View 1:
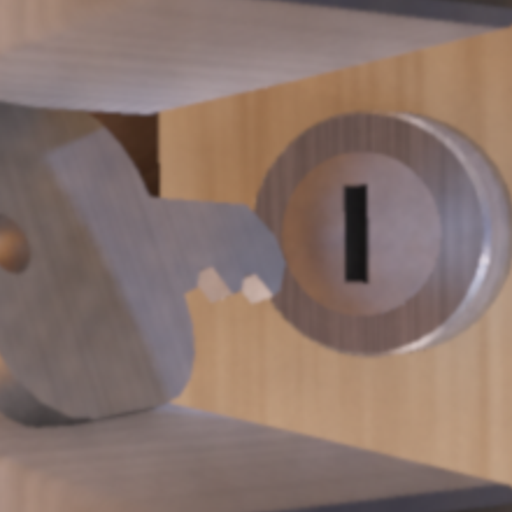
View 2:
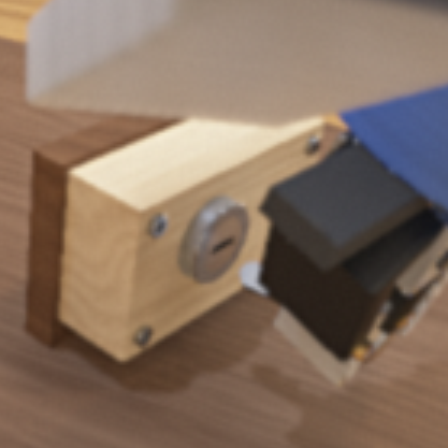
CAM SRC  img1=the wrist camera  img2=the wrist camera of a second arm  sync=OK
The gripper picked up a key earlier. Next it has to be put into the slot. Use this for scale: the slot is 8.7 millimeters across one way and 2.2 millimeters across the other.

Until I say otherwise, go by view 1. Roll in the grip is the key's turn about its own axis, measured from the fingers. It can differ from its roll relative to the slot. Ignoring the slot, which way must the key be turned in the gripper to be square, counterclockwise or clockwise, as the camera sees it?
It must be turned clockwise in the gripper.
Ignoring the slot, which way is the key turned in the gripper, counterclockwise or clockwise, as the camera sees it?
It's turned counterclockwise in the gripper.
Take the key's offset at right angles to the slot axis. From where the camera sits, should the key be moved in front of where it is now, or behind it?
in front
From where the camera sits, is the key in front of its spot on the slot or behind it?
behind
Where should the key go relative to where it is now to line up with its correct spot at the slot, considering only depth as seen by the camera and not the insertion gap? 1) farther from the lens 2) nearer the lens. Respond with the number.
2
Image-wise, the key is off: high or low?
Low
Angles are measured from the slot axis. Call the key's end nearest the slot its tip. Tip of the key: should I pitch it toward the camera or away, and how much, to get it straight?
Toward, 7°
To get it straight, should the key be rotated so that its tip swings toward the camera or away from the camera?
Toward the camera
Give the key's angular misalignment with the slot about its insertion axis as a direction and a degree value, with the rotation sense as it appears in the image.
anticlockwise 22 deg
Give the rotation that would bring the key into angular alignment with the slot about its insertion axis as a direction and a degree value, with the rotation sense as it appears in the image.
clockwise 22 deg
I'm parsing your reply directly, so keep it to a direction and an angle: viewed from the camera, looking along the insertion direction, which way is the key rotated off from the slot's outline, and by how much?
counterclockwise 22°
